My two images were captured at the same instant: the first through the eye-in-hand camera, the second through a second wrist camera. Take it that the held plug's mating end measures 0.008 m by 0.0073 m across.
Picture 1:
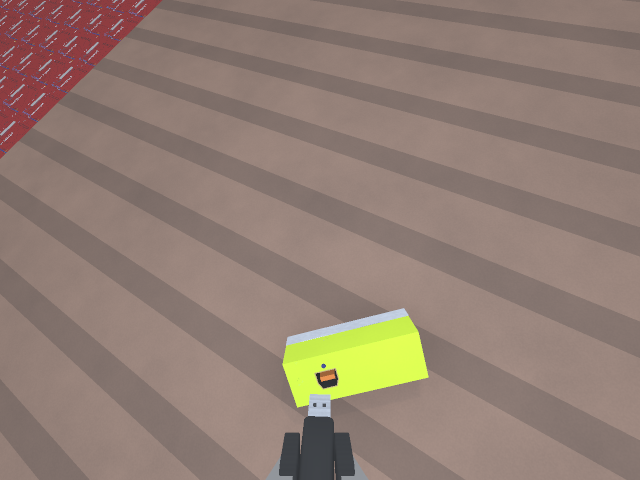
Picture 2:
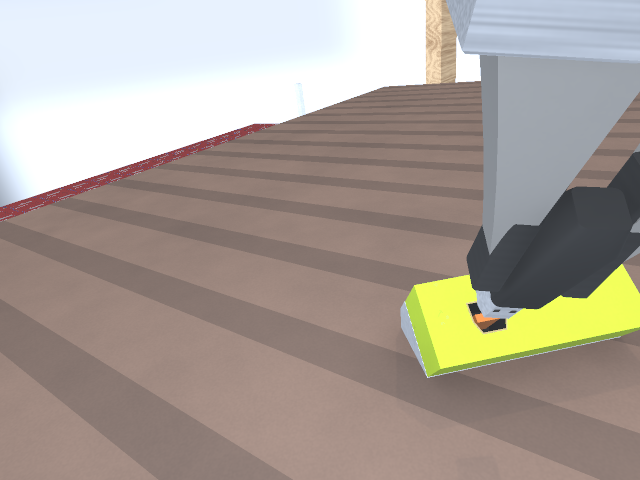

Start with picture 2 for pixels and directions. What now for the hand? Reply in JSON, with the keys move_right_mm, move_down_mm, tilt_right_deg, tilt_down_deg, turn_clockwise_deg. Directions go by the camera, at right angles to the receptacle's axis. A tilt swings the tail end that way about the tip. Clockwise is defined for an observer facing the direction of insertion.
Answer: {"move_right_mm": 3.3, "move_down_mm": -0.5, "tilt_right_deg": 2, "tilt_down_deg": 0, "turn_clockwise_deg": -16}
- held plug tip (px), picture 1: (320, 401)
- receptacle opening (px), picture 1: (327, 379)
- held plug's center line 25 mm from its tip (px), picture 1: (317, 462)
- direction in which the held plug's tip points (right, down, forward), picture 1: [0.05, -0.24, 0.97]
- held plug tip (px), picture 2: (494, 303)
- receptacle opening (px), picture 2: (488, 315)
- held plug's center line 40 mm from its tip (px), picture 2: (588, 219)
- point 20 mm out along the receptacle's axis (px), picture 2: (522, 289)
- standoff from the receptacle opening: 12.3 mm
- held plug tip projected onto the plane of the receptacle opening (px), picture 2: (476, 317)
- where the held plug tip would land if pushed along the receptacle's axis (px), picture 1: (320, 380)
